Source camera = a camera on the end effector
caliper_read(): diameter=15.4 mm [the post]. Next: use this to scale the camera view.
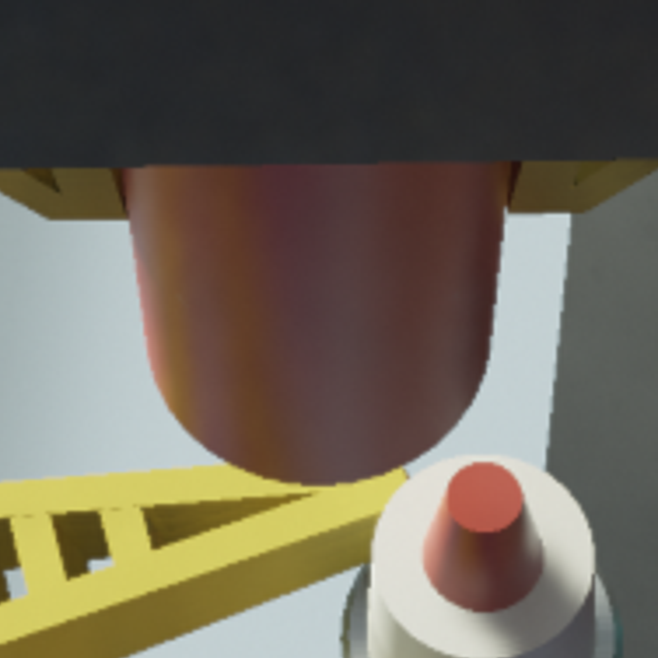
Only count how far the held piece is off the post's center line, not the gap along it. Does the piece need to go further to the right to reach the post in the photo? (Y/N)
Y

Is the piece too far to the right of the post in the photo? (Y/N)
N

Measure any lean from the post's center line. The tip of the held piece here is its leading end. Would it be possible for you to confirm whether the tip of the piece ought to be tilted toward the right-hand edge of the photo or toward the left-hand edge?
It ought to be tilted toward the right-hand edge.

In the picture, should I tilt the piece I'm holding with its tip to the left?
No

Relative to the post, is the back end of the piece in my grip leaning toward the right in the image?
Yes

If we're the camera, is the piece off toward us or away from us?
away from us

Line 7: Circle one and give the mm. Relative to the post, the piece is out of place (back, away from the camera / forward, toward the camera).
Back, away from the camera, 3.4 mm

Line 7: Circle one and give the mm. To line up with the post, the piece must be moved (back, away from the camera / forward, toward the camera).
Forward, toward the camera, 3.4 mm
